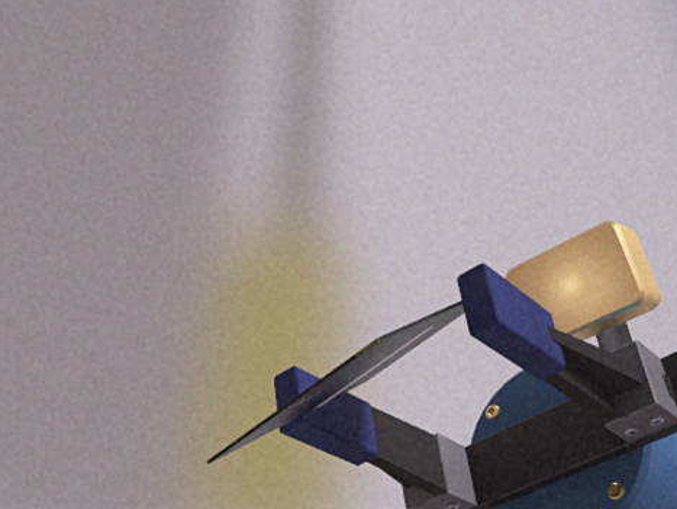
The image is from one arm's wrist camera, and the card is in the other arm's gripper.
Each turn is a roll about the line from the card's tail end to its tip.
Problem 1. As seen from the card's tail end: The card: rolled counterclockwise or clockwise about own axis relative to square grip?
clockwise
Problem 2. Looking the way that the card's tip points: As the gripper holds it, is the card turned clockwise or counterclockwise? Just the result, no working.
clockwise
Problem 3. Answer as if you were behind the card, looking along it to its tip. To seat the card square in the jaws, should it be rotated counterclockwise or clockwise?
counterclockwise
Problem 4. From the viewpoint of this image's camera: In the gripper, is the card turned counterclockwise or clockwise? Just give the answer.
counterclockwise
